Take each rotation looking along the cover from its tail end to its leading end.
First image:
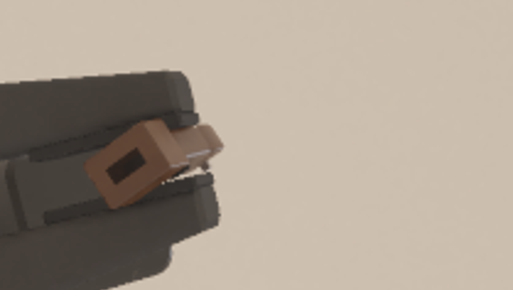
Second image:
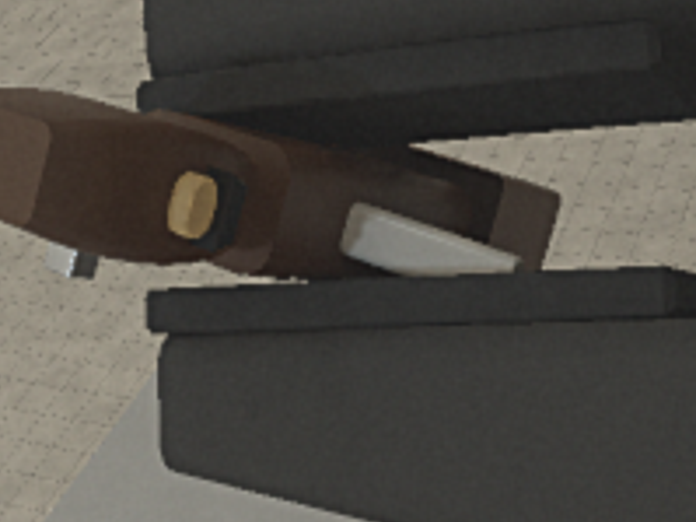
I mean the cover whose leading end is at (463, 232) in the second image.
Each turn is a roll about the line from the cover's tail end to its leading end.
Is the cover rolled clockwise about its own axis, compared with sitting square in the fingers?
yes
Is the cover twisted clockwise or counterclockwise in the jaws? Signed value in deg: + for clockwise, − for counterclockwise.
21
